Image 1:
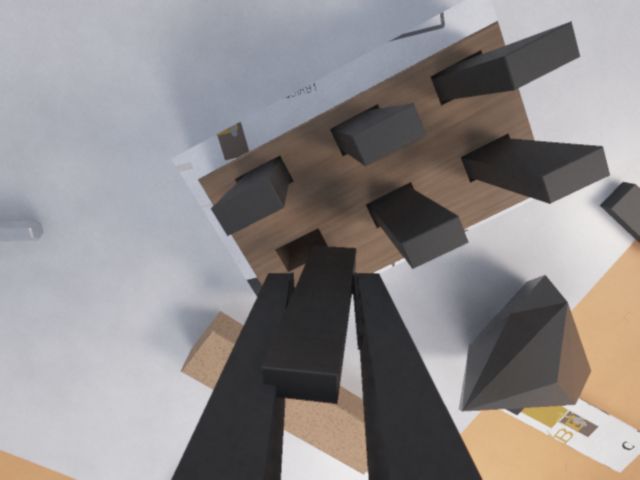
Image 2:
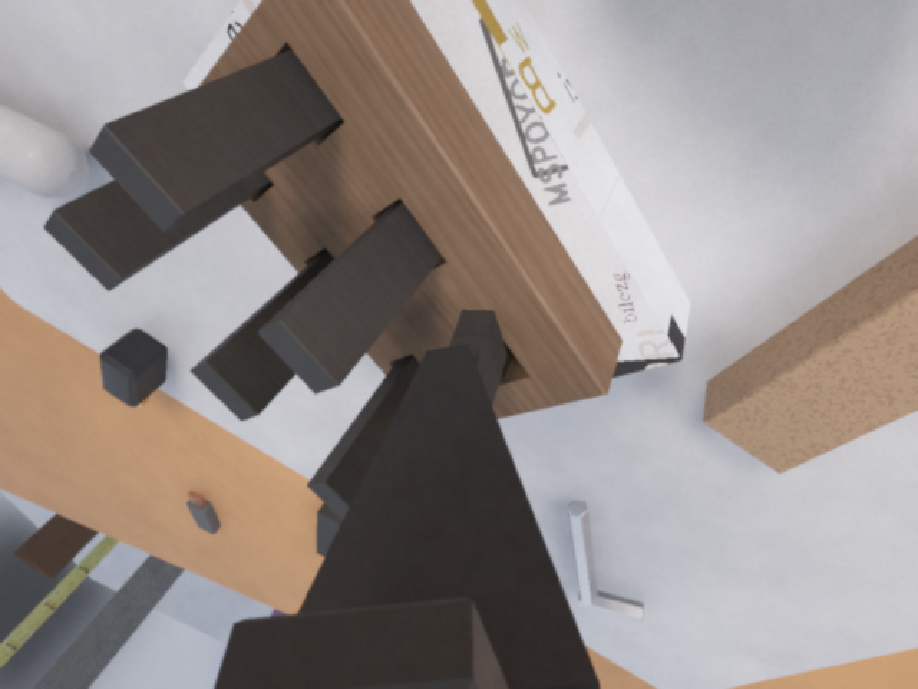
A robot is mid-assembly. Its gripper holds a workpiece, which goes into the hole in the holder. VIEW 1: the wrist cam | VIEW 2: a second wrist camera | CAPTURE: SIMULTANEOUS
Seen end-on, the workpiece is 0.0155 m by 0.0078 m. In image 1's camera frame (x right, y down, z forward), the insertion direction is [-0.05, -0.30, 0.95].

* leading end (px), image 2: [485, 331]
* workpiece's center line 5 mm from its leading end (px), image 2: [480, 348]
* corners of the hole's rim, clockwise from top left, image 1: [274, 249], [318, 227], [330, 251], [288, 272]
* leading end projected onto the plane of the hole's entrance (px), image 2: [492, 320]
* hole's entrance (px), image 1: [303, 250]
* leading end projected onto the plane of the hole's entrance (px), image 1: [333, 252]
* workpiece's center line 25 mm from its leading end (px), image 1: [325, 290]
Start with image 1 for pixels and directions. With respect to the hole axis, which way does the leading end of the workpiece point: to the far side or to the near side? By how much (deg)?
3° to the near side
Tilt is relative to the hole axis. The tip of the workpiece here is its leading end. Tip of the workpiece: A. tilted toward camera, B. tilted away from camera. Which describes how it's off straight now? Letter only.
A
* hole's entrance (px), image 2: [495, 356]
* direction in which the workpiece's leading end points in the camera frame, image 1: [0.14, -0.37, 0.92]
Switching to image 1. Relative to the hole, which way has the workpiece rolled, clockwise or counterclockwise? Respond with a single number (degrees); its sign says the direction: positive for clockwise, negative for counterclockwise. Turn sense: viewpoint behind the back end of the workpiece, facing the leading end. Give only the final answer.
27
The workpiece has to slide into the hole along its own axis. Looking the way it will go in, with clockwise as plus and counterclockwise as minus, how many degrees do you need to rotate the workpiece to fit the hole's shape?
-27°
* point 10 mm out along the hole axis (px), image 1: [303, 259]
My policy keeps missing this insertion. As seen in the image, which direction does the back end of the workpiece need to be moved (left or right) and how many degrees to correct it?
Right, 12 degrees
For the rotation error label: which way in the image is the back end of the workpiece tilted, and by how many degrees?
Left, 12°
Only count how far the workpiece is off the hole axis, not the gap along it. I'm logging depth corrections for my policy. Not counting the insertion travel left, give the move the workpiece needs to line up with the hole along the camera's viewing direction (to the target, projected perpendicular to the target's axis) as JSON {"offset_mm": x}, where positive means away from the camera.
{"offset_mm": -2.2}
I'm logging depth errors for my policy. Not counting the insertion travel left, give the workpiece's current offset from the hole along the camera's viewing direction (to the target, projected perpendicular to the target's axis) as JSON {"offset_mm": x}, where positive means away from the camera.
{"offset_mm": 2.2}
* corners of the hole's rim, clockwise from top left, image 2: [461, 335], [491, 323], [530, 376], [499, 385]
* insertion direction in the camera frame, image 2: [0.38, -0.61, 0.69]
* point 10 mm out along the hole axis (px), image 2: [482, 381]
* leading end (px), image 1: [334, 256]
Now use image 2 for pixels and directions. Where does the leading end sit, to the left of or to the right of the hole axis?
left
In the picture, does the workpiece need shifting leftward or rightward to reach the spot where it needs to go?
It needs shifting rightward.
